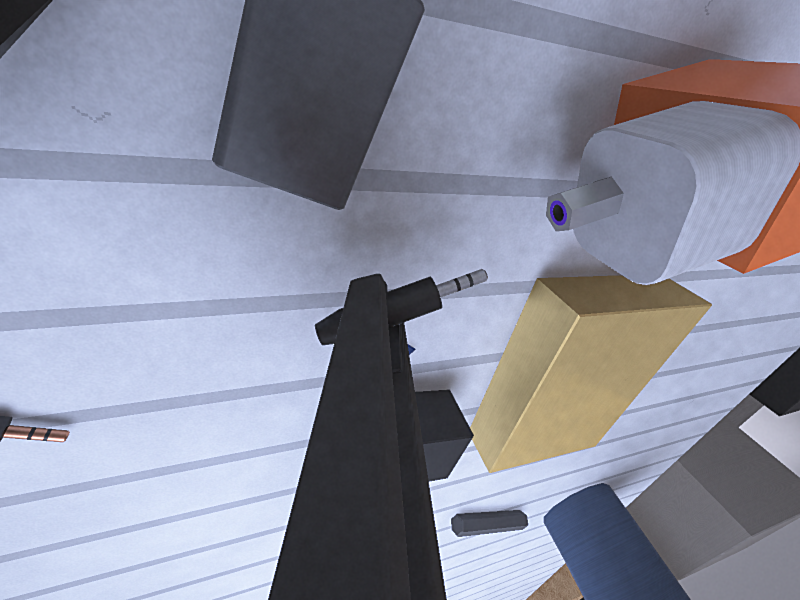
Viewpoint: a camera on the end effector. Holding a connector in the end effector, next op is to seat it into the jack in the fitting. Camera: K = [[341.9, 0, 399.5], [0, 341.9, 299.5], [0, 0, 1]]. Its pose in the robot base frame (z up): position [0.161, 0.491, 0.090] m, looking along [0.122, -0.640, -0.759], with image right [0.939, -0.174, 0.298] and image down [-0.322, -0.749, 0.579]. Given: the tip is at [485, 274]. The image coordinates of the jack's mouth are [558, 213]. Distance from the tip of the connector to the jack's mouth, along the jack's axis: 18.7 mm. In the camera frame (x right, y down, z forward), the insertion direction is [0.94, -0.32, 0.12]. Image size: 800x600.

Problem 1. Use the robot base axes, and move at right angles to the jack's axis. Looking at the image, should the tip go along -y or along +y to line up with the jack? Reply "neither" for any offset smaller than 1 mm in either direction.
+y
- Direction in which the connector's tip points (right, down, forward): [0.94, -0.34, 0.06]
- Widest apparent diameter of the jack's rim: 17 px
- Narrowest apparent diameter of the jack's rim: 11 px
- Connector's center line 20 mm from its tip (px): [414, 300]

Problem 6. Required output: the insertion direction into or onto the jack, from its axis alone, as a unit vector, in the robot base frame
[1.00, 0.00, 0.00]
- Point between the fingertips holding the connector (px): [378, 299]
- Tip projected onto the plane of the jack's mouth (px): [548, 252]

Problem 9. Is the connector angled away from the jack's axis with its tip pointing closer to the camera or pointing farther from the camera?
Closer

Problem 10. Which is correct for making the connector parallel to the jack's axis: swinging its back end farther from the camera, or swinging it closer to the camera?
Closer

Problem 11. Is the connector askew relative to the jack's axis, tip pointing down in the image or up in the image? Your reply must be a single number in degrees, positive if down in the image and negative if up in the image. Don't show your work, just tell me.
-1
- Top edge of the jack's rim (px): [555, 204]

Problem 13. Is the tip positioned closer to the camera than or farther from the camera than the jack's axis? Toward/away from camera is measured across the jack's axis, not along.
Farther

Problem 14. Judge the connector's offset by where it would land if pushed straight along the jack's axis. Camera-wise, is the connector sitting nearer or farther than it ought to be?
farther

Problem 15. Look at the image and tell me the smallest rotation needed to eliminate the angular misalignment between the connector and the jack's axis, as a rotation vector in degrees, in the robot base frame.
[0, 2, -3]

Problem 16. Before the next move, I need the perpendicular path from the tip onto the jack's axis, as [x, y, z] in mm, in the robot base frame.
[0.0, 12.3, 1.5]
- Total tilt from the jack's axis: 4°
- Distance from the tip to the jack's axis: 12.4 mm
